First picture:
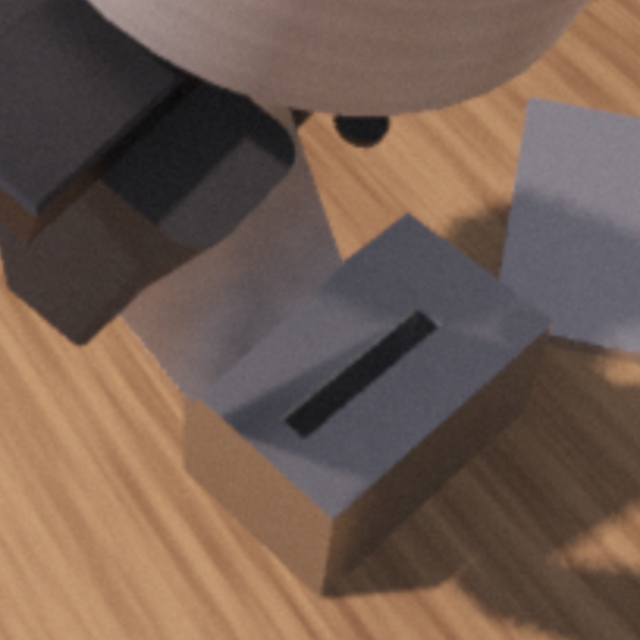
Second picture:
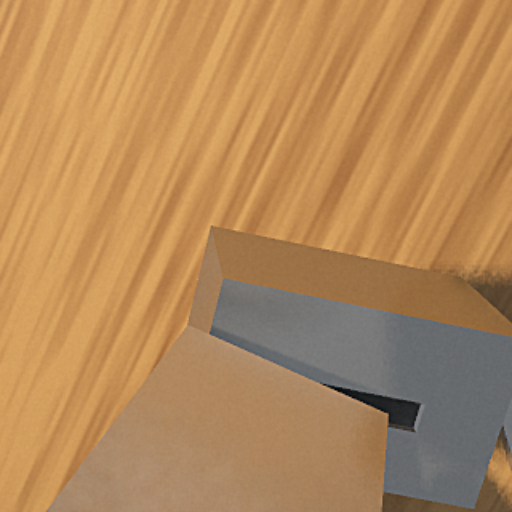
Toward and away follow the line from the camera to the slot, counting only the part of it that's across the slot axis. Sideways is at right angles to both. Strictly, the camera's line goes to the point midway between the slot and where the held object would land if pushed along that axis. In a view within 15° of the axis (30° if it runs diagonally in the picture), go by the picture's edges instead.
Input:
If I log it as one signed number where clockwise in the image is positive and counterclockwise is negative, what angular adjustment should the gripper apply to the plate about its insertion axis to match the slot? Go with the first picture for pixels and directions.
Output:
-4°
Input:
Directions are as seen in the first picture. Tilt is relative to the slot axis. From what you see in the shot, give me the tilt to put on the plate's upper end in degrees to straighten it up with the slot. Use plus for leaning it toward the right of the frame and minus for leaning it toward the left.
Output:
11°
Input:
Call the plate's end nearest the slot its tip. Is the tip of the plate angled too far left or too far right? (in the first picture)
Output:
Too far right
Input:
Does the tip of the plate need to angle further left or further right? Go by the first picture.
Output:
Further left
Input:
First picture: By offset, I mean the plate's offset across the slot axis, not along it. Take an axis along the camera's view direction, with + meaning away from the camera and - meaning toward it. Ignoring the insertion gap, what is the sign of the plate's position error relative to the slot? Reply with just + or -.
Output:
-
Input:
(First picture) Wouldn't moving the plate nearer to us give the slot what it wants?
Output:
No
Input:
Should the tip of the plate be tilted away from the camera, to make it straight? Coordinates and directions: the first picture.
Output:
No
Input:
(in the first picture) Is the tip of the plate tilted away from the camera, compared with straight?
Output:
Yes
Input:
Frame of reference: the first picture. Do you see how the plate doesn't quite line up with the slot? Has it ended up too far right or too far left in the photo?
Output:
It's ended up too far left.
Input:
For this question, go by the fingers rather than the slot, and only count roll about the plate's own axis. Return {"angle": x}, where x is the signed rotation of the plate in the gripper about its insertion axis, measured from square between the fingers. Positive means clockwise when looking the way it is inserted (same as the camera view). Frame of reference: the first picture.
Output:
{"angle": 13}
